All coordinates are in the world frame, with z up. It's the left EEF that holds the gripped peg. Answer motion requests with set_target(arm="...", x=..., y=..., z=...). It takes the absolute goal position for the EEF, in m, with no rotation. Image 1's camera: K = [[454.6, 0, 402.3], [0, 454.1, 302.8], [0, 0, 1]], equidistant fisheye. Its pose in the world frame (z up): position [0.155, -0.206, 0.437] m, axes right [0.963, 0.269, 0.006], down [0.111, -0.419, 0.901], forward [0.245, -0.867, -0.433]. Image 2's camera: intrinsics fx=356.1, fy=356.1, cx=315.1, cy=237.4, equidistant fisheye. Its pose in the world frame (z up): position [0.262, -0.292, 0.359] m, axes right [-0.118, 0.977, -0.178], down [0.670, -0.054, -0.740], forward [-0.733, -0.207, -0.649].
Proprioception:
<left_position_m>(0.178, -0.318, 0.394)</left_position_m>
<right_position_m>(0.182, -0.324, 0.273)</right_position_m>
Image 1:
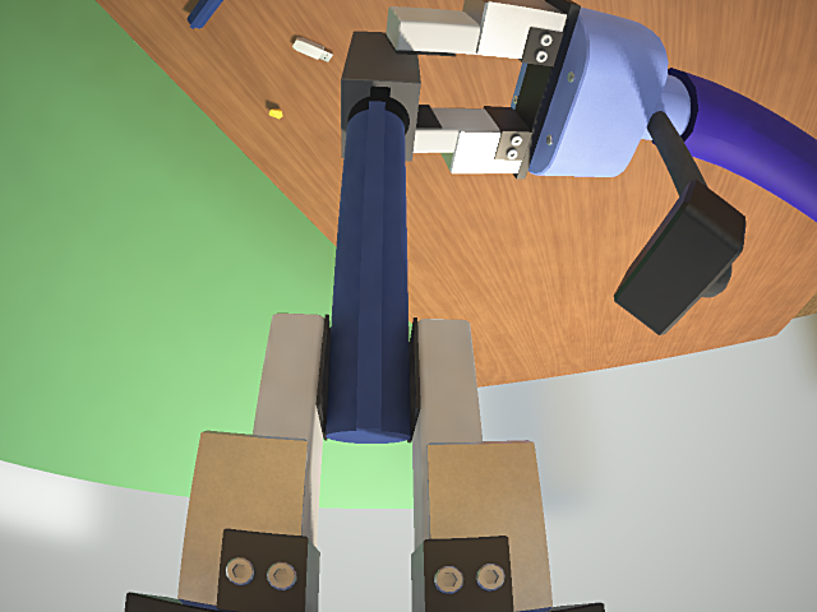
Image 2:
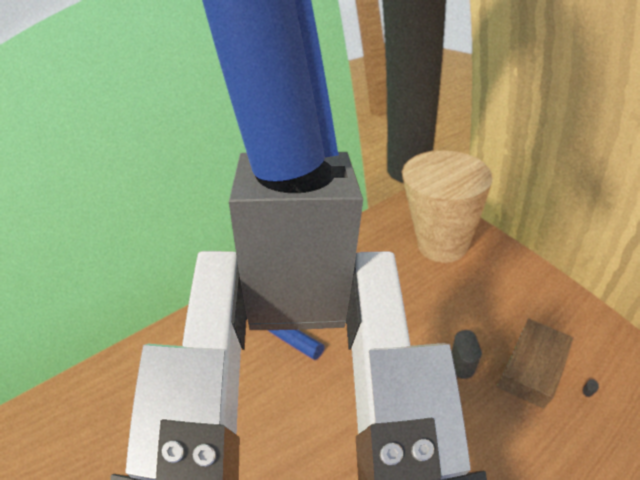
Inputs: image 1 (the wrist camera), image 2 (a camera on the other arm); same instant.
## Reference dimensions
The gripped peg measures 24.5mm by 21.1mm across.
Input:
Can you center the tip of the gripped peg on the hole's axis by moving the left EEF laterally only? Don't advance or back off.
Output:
set_target(arm="left", x=0.179, y=-0.316, z=0.394)
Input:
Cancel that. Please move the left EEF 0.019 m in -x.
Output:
set_target(arm="left", x=0.159, y=-0.318, z=0.394)
